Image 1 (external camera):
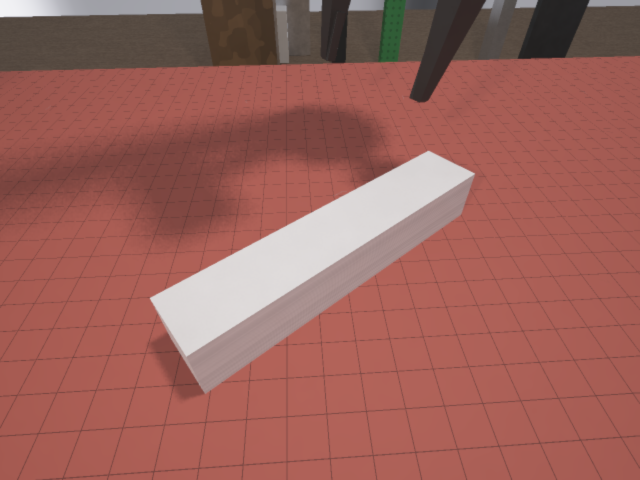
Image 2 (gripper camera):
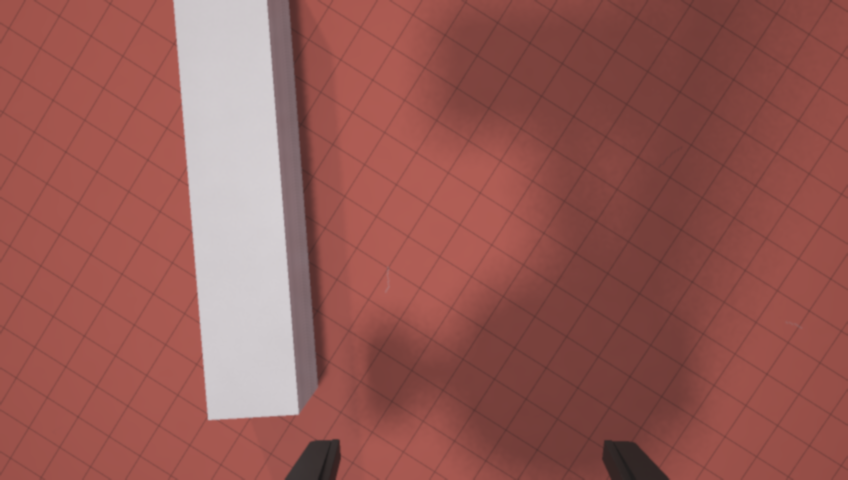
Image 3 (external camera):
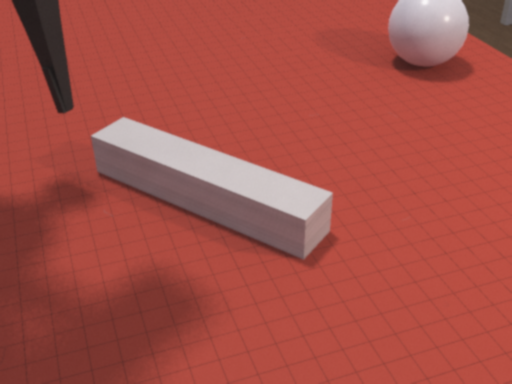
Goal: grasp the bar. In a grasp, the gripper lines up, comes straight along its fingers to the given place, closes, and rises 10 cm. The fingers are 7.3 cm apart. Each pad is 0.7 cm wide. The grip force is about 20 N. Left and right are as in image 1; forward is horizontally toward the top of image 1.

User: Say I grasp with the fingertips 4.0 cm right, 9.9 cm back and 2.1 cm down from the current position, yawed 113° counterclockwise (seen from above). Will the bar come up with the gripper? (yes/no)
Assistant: no
